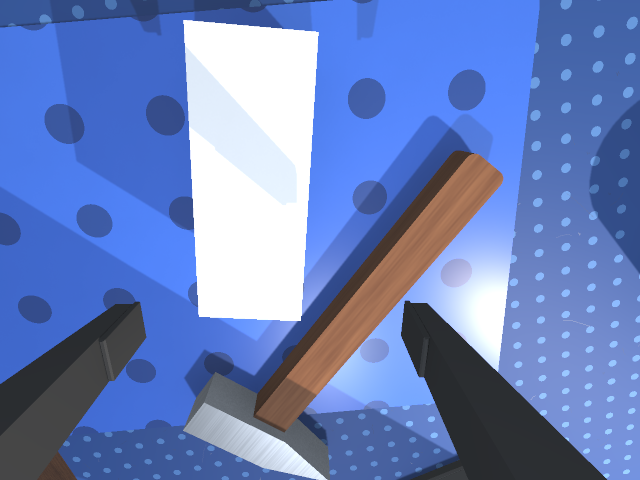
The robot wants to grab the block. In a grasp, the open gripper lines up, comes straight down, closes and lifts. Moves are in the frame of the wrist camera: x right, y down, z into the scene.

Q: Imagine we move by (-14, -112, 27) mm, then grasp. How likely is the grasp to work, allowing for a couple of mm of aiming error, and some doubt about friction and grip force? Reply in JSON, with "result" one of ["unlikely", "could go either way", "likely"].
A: {"result": "could go either way"}

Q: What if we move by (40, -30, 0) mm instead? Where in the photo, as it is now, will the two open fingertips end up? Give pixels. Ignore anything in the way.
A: (267, 226) and (522, 227)

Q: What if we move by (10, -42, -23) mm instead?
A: (138, 174) and (463, 177)
